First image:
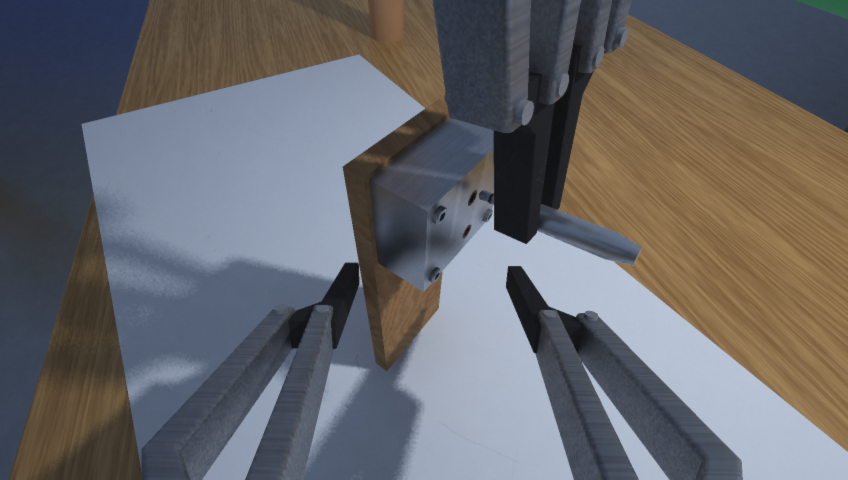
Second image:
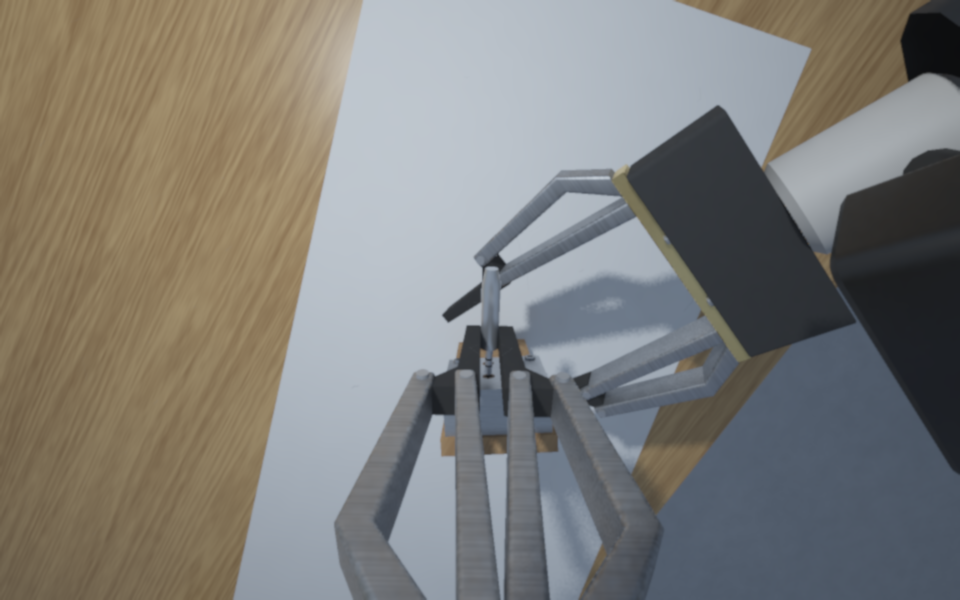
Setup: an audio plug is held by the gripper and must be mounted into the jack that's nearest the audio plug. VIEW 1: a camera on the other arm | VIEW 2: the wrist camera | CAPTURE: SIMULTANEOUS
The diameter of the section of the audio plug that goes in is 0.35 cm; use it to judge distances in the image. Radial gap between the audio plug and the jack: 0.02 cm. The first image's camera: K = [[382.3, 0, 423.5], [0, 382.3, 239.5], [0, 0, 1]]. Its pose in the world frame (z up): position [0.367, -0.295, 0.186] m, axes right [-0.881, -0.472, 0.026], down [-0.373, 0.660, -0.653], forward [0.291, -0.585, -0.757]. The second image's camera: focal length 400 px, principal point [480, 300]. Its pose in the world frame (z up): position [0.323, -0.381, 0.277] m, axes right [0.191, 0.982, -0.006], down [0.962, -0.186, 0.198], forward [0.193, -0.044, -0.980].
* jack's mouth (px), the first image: [472, 198]
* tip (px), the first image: [480, 194]
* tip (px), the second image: [488, 373]
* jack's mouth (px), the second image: [488, 376]
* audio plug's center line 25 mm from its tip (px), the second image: [489, 325]
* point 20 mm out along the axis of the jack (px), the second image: [486, 336]
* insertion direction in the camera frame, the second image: [0.05, 0.98, 0.20]
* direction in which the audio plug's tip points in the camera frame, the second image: [-0.02, 0.93, 0.35]
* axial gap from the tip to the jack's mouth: 2.8 mm
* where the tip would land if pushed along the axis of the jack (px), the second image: [488, 379]
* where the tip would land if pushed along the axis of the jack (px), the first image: [473, 190]
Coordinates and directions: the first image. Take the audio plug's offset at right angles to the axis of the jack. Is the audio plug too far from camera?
No
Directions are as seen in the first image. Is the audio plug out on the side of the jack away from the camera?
No
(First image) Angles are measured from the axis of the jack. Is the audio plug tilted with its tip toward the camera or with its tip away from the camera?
It's tilted 10° with its tip away from the camera.
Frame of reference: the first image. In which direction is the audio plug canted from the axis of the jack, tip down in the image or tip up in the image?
down
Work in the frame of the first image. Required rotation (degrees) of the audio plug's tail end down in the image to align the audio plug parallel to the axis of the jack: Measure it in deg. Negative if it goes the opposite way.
4
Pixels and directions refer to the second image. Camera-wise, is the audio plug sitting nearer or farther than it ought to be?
nearer
